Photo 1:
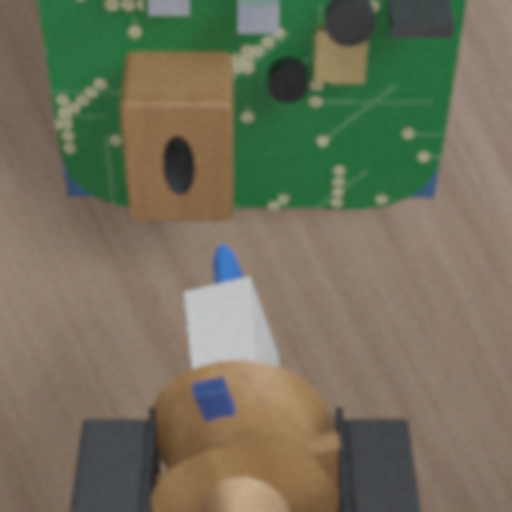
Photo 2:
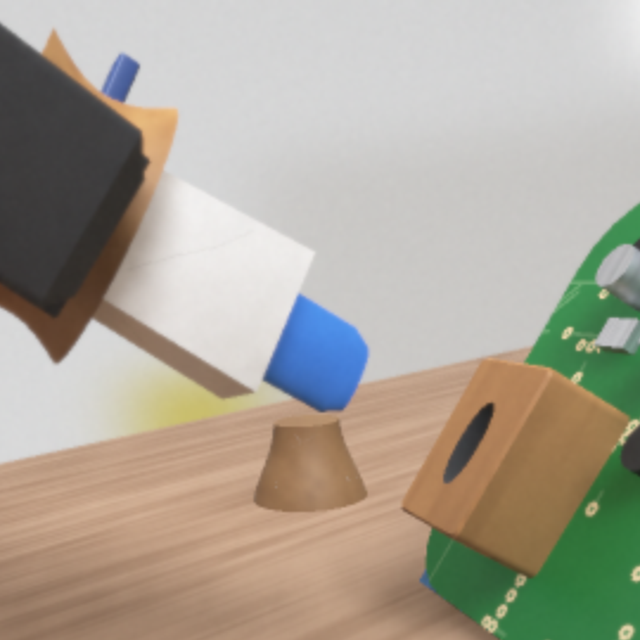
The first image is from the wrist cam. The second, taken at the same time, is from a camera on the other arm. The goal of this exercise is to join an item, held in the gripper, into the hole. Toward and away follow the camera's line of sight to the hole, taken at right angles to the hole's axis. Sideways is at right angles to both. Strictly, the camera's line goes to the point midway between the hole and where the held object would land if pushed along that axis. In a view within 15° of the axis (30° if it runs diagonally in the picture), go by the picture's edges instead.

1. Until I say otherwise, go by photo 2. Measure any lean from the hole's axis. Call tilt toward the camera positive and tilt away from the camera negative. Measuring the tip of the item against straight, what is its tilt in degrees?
-3.6°
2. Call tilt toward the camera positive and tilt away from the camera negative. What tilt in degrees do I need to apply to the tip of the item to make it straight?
+3.6°
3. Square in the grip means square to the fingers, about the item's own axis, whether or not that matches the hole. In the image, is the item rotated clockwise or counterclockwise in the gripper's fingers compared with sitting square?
counterclockwise
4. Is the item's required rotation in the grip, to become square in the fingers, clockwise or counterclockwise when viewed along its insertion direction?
Clockwise
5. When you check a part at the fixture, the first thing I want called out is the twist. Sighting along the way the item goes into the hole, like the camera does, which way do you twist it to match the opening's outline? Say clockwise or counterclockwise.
clockwise
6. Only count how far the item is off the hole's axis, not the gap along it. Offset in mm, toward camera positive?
7.4 mm
